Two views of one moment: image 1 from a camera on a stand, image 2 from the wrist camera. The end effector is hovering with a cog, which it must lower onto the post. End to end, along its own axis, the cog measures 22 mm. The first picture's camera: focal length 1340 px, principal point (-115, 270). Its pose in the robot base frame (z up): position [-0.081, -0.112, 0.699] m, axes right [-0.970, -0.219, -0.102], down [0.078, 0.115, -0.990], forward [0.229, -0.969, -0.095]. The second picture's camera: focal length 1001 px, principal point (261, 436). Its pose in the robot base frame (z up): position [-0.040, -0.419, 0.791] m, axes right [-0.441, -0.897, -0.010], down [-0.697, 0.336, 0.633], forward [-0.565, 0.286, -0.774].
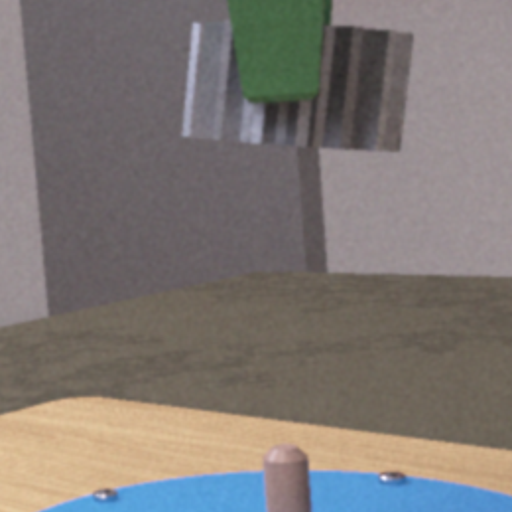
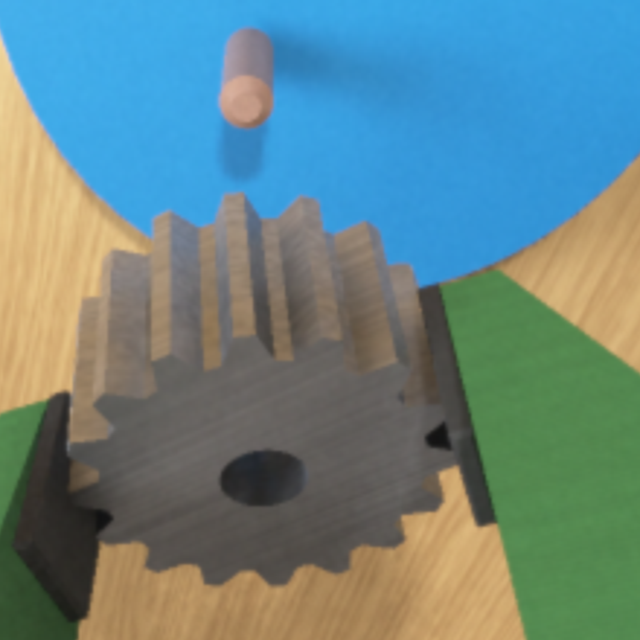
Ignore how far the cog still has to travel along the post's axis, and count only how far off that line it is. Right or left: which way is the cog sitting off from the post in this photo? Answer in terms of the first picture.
right
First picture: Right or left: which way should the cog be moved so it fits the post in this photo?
left
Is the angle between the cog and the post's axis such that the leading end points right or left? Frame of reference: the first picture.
left
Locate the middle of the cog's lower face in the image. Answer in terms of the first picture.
(289, 143)
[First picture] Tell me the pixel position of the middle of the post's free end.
(284, 446)
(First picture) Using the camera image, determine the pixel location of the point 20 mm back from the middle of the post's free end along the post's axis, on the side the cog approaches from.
(277, 349)
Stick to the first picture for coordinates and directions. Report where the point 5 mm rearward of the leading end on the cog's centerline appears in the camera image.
(291, 117)
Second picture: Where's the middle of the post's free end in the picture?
(246, 107)
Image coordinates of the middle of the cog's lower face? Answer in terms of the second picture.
(252, 337)
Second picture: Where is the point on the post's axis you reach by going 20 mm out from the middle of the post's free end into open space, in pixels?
(243, 158)
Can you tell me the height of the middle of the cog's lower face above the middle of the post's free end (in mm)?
60.6
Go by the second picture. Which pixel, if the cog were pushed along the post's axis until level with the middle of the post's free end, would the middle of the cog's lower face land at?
(258, 135)
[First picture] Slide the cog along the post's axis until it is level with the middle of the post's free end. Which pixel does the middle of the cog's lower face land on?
(311, 446)
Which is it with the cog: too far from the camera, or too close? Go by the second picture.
Too far from the camera, 4.6 mm.
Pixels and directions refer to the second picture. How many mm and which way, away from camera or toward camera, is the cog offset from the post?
4.6 mm away from the camera.
